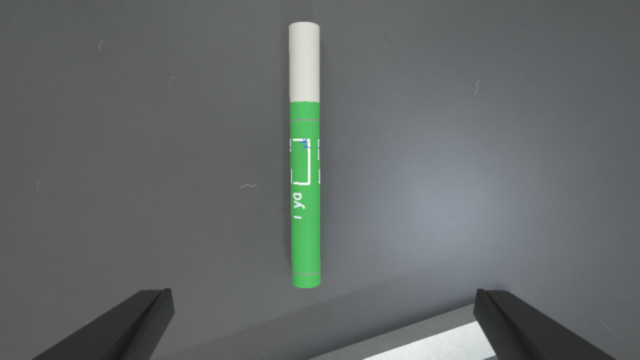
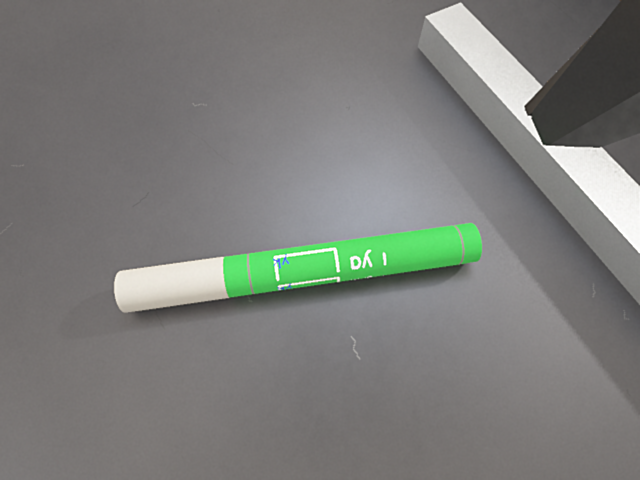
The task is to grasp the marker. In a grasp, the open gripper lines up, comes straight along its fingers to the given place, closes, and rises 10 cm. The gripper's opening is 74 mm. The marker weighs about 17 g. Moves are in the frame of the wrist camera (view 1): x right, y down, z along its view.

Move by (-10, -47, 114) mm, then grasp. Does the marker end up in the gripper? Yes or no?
Yes

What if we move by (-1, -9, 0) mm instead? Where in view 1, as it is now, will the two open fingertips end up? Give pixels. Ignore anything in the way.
(170, 262) and (471, 262)

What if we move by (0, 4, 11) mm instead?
(189, 302) and (457, 302)
